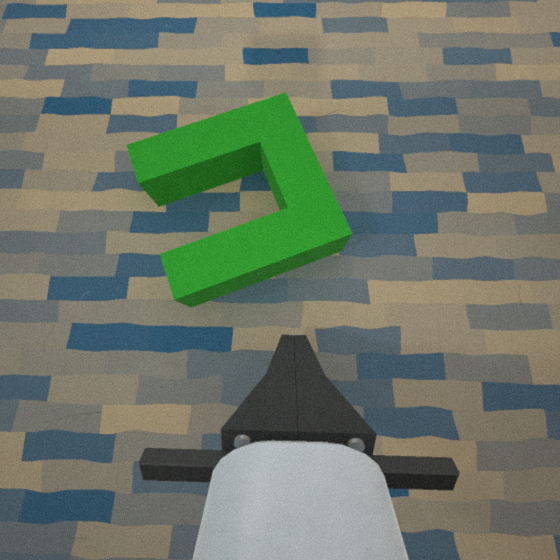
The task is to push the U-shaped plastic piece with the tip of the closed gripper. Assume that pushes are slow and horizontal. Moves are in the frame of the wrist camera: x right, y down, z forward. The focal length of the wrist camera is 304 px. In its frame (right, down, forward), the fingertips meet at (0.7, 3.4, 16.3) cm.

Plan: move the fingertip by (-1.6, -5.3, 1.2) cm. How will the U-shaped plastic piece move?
It slides along with almost no turn.

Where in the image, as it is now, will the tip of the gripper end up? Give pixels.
(265, 247)
